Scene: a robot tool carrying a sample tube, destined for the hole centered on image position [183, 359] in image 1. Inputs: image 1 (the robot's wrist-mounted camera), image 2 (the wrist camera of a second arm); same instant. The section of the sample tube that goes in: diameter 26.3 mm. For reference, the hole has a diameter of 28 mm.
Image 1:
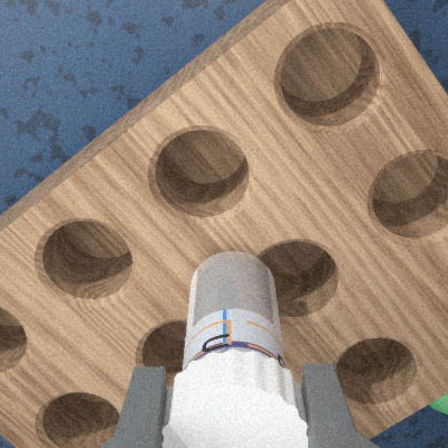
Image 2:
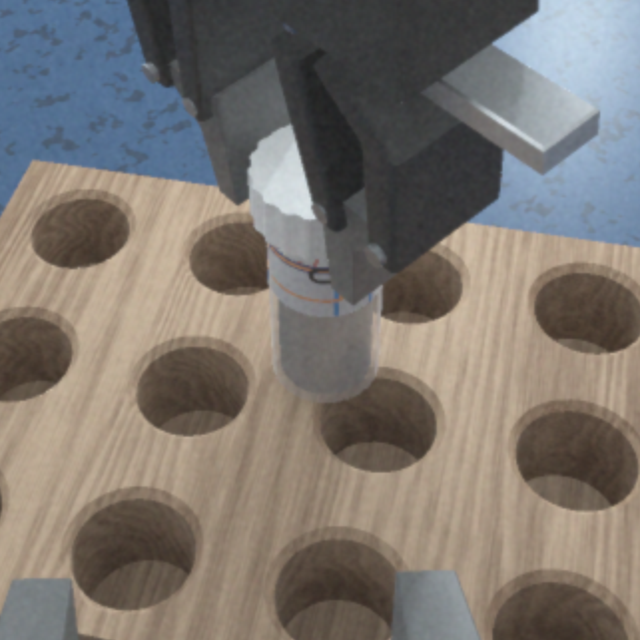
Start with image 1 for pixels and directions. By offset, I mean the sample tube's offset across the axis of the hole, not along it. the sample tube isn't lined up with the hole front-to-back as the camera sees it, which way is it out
forward, toward the camera
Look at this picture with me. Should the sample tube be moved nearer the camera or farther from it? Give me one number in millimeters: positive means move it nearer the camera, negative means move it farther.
-30.0 mm
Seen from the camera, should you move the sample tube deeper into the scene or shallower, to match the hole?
Deeper
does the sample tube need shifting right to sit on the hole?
no
